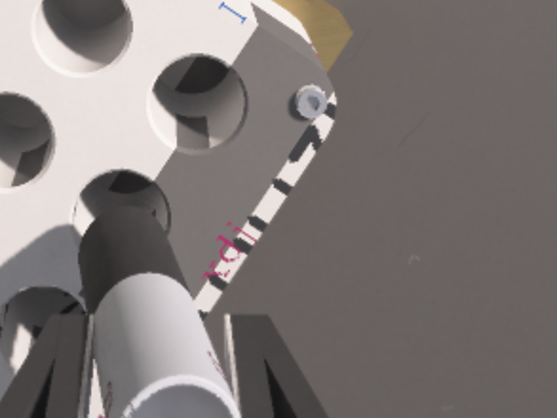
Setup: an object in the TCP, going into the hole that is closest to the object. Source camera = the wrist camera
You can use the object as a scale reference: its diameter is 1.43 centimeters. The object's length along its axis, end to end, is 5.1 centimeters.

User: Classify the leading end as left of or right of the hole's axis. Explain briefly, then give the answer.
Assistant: Leading end at [123, 253], hole at [120, 219]
Gap along the axis ≈ 8.9 mm
Pushed straight in, it lands at [125, 224]
Its miss has a component of 5.8 px right
Scale that way ≈ 6.05 px/mm
Offset = 5.8 / 6.05 = 1.0 mm
Final answer: right
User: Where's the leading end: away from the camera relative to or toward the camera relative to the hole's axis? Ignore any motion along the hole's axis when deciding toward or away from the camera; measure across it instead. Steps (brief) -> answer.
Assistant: Leading end at [123, 253], hole at [120, 219]
Gap along the axis ≈ 8.9 mm
Pushed straight in, it lands at [125, 224]
Its miss has a component of 4.2 px away from the camera
Scale that way ≈ 6.05 px/mm
Offset = 4.2 / 6.05 = 0.7 mm
Final answer: away
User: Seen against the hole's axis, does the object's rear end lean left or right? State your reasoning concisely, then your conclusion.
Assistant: Leading end at [123, 253]
30 mm back along its center line: [151, 352]
If it were straight, that would be at [114, 381]
The difference has a component of 34.9 px right
At about 7.98 px/mm, that's 34.9 / 7.98 = 4.4 mm
Its rear end leans asin(4.4 / 30) = 8° that way, so its leading end points left
Final answer: right
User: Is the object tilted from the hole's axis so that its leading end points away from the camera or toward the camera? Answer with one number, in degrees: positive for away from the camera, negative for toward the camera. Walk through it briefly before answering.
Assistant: Leading end at [123, 253]
30 mm back along its center line: [151, 352]
If it were straight, that would be at [114, 381]
The difference has a component of 29.6 px toward the camera
At about 7.97 px/mm, that's 29.6 / 7.97 = 3.7 mm
Its rear end leans asin(3.7 / 30) = 7° that way, so its leading end points away from the camera
Final answer: +7
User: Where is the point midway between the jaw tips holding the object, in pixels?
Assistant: [159, 336]
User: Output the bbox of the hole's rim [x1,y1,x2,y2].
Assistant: [73, 172, 167, 266]
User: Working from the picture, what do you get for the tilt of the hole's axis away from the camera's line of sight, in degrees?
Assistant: 27 degrees
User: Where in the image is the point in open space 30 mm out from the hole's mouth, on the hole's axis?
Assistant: [111, 331]
